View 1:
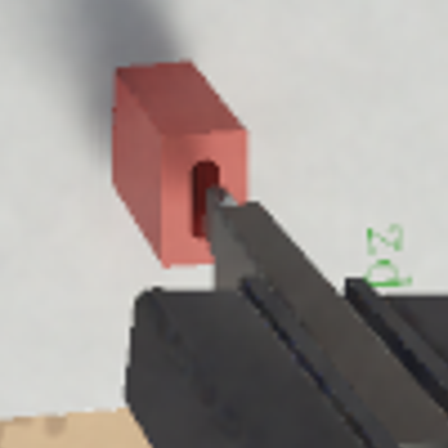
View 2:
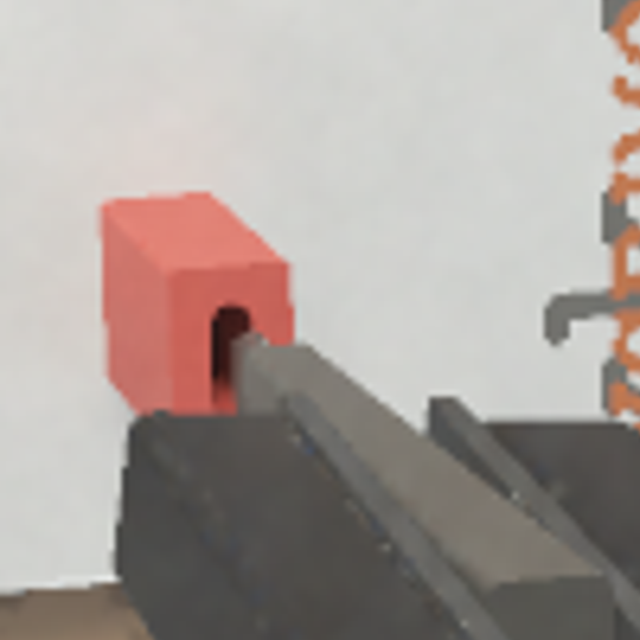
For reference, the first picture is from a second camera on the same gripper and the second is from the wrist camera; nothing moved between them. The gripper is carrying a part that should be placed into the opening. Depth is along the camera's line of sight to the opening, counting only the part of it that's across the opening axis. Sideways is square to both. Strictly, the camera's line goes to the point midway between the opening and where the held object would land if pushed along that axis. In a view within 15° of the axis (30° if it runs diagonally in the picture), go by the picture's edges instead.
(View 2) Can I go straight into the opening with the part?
Yes. It's lined up and straight, so guide it straight in.

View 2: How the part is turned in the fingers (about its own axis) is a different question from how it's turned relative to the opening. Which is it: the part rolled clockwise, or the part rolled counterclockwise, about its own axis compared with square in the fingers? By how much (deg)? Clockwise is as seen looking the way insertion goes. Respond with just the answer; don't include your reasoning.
counterclockwise, 7°
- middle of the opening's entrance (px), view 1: (204, 199)
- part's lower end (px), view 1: (211, 211)
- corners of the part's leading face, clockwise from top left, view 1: (205, 187), (218, 186), (217, 234), (204, 235)
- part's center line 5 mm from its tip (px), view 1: (239, 251)
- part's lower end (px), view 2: (243, 373)
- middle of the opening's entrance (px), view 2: (232, 364)
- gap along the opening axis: 0.001 m
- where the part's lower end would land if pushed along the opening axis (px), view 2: (232, 362)
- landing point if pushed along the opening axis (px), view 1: (204, 200)
